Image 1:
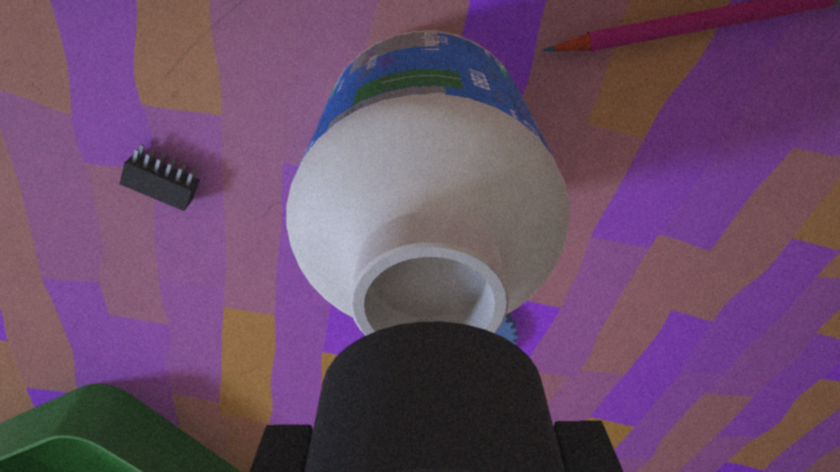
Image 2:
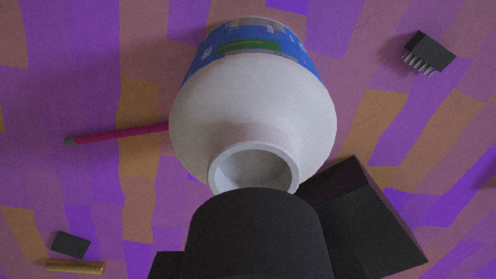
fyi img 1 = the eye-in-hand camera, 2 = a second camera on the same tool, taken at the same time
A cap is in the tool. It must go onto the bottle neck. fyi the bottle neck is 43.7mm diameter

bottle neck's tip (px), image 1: [429, 308]
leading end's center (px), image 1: [431, 397]
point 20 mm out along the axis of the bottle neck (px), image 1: [430, 366]
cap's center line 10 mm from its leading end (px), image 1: [432, 439]
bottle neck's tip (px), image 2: [253, 180]
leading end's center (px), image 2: [254, 232]
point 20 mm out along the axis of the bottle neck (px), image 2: [254, 214]
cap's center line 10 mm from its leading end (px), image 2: [255, 257]
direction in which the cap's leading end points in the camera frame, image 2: [0.01, -0.57, 0.82]
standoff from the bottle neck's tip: 2.86 cm
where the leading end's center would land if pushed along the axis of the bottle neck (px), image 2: [253, 180]
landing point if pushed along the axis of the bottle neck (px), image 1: [429, 308]

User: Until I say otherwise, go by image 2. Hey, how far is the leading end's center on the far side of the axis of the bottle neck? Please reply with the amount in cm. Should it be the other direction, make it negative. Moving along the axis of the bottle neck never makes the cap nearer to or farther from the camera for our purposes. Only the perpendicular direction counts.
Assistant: 0.00

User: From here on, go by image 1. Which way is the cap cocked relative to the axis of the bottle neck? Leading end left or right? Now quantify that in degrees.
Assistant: 0°
